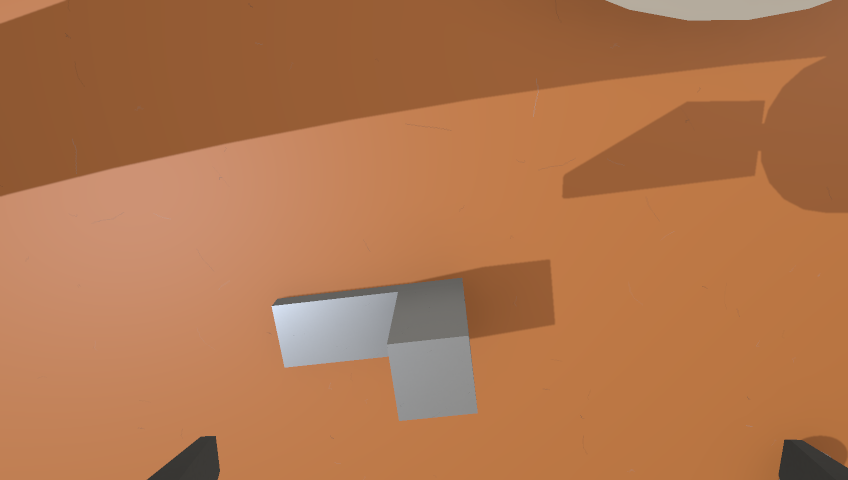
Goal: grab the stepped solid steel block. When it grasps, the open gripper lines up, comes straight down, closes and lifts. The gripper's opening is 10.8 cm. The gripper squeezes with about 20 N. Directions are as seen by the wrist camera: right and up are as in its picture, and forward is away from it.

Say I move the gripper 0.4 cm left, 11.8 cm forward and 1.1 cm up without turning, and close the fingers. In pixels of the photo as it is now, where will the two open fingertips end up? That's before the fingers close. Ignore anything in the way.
[312, 317] and [583, 316]

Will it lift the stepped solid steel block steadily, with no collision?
Yes.

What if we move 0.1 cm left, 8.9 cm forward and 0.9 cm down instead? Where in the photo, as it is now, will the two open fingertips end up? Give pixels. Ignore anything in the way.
[306, 384] and [617, 385]

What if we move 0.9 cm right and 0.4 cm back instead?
[259, 461] and [842, 465]

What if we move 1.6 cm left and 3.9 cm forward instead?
[209, 398] and [623, 400]

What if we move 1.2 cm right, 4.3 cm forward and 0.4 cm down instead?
[319, 408] and [724, 410]

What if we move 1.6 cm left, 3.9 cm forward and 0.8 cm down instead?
[211, 427] and [625, 430]

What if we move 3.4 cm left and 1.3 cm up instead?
[45, 388] and [602, 389]
